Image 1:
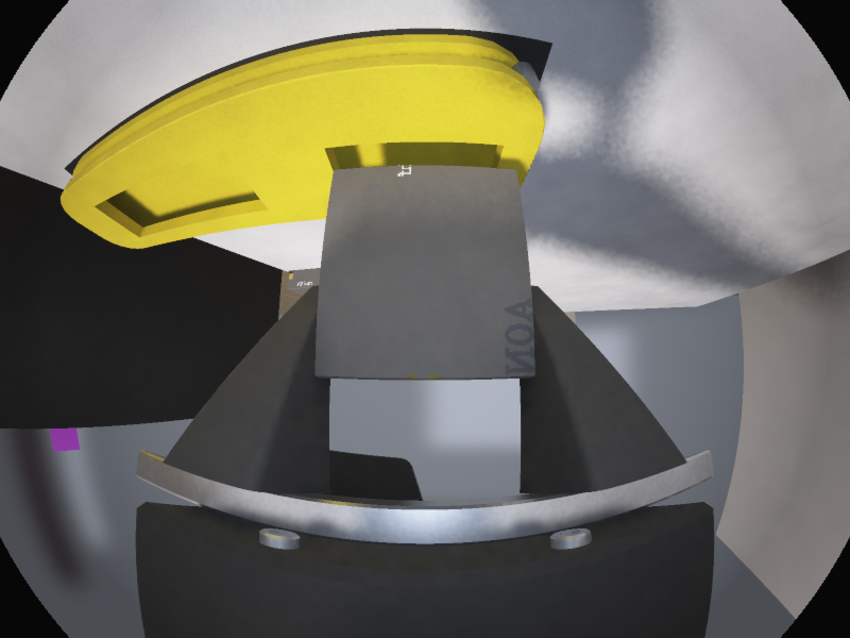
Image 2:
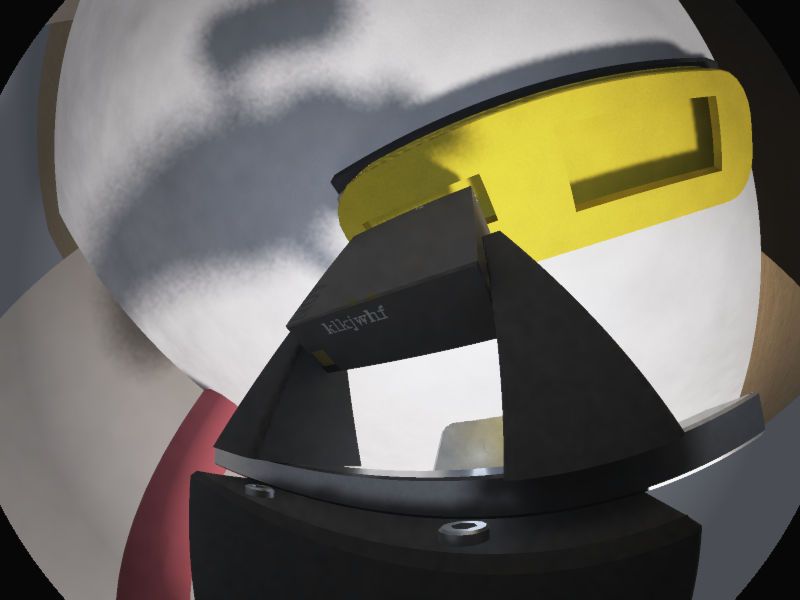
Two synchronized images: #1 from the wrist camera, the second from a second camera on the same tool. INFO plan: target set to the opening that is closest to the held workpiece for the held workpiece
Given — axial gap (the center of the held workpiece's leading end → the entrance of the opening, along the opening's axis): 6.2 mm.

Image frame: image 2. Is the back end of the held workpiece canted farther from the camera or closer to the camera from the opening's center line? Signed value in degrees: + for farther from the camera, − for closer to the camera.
-4
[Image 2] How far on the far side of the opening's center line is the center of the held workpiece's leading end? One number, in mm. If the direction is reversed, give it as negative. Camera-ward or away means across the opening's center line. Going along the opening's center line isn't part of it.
1.7
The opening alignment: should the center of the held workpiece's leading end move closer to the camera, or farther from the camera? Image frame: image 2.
Closer
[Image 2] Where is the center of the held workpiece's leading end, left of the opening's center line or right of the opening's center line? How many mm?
2.1 mm left
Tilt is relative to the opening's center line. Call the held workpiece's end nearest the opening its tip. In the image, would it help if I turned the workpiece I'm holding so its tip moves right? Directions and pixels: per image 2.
No
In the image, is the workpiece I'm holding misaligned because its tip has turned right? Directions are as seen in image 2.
Yes
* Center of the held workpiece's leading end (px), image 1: (424, 183)
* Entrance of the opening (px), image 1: (414, 165)
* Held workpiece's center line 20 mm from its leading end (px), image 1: (424, 259)
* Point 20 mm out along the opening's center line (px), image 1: (412, 231)
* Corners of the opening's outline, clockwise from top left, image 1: (324, 148), (503, 145), (491, 187), (340, 189)
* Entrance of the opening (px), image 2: (428, 220)
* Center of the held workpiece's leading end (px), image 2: (419, 232)
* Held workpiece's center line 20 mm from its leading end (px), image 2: (408, 263)
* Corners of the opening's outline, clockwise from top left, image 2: (362, 224), (479, 173), (498, 220), (386, 261)
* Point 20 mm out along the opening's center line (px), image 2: (422, 252)
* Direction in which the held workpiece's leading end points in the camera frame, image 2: [0.20, -0.60, 0.77]
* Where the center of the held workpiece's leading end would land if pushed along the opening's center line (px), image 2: (421, 223)
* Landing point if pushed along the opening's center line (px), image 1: (424, 165)
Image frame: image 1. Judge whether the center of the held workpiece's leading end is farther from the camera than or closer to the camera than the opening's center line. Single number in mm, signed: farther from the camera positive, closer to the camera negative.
-0.1
